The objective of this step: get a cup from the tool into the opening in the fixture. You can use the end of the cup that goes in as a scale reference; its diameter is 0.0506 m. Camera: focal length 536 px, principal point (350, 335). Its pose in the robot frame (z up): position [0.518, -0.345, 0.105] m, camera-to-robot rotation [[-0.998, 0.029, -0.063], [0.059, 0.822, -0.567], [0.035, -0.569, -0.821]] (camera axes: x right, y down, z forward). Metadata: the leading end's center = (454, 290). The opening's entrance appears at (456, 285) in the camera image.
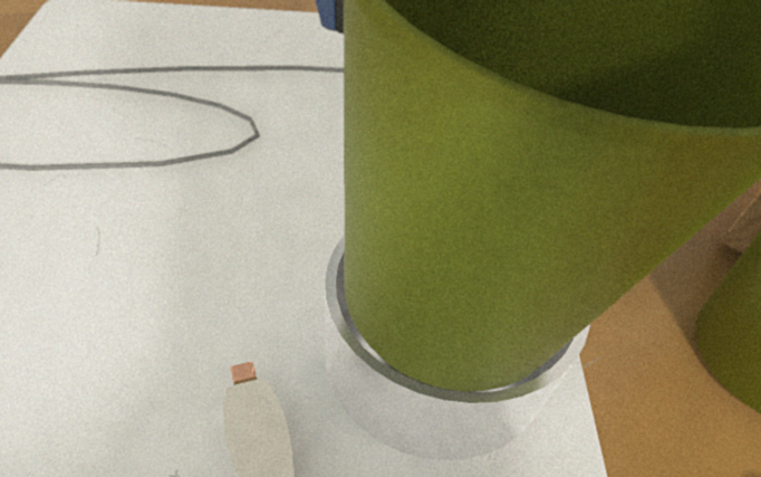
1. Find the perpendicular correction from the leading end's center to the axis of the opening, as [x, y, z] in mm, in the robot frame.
[-2.2, -4.7, 0.0]

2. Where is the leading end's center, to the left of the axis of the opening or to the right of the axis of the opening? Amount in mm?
0 mm

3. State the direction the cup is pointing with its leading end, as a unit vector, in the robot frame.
[0.05, -0.08, -1.00]

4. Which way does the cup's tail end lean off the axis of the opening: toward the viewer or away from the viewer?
toward

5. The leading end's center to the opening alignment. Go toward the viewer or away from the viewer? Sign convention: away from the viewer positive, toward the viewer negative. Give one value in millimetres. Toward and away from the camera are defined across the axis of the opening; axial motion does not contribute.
5

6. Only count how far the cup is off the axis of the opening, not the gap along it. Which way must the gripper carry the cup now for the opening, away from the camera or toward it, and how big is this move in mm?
Away from the camera, 5 mm.

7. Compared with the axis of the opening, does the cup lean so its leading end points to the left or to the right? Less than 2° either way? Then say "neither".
left

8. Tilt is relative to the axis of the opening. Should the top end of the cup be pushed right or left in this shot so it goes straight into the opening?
Left.

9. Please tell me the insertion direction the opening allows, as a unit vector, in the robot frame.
[0.00, 0.00, -1.00]

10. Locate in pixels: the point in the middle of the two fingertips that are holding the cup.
(566, 67)

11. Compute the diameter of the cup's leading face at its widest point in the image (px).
223

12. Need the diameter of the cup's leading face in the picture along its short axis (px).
175

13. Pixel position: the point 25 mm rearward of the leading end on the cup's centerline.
(488, 214)

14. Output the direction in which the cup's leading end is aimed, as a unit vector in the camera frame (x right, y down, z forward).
[-0.09, 0.50, 0.86]

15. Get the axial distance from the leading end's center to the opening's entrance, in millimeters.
4

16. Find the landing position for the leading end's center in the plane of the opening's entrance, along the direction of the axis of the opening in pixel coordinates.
(450, 301)
